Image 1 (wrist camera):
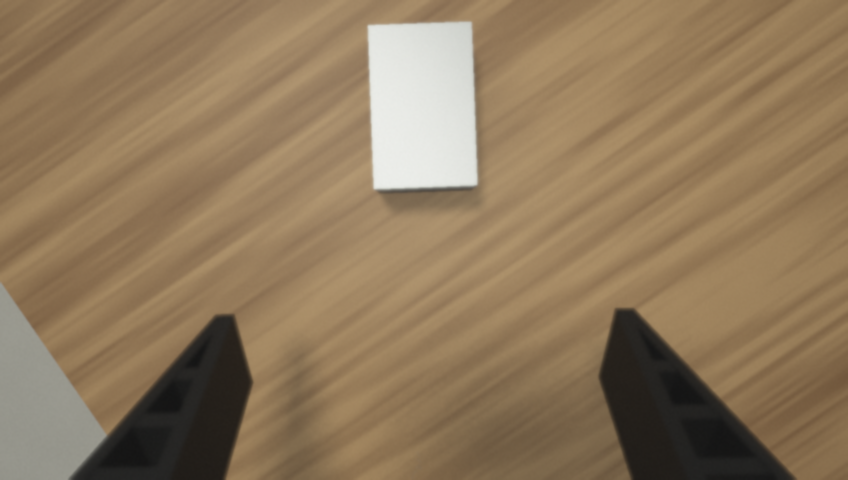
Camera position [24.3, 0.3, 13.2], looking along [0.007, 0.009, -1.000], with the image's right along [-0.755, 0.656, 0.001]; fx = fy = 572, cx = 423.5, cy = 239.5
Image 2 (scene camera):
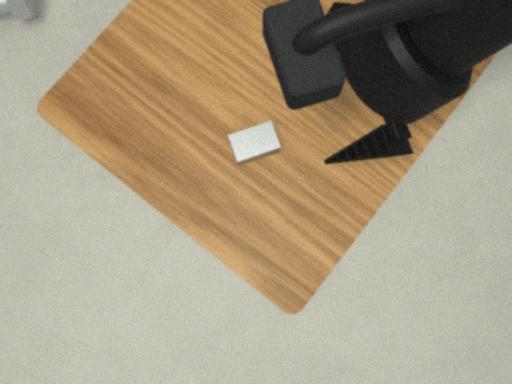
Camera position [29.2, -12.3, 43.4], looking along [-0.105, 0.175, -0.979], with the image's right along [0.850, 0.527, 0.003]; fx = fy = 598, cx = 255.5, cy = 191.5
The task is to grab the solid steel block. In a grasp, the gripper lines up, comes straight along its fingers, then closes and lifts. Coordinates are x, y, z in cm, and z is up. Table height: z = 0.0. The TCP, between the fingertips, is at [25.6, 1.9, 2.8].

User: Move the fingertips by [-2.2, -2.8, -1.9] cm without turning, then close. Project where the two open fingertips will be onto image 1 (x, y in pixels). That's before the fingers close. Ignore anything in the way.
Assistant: [265, 168] and [571, 163]

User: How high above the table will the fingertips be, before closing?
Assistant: 0.9 cm

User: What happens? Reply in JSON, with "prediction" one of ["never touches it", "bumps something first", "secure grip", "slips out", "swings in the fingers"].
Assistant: {"prediction": "secure grip"}
